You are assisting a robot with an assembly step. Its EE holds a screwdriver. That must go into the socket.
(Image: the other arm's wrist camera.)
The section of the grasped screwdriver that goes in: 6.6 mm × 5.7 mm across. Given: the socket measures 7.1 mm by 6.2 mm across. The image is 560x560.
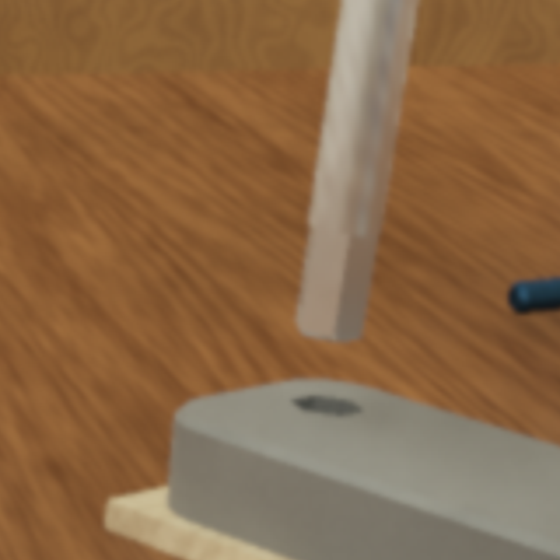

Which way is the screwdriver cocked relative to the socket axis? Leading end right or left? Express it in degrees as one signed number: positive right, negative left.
-2.2

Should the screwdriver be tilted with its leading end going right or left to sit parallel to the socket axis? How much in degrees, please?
right, 2.2°

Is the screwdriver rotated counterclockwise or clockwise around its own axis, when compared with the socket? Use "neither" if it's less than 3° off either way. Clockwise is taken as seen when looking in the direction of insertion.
clockwise

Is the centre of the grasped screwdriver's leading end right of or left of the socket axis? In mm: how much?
left, 0.7 mm

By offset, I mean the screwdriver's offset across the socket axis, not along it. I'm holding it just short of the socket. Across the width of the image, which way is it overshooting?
To the left.
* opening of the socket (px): (327, 405)
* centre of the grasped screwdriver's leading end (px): (328, 332)
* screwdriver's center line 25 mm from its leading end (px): (370, 59)
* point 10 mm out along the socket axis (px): (339, 300)
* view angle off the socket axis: 75.2°
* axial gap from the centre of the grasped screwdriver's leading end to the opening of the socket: 7.0 mm
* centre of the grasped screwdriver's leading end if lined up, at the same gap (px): (336, 332)
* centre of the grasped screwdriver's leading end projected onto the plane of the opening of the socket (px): (319, 406)
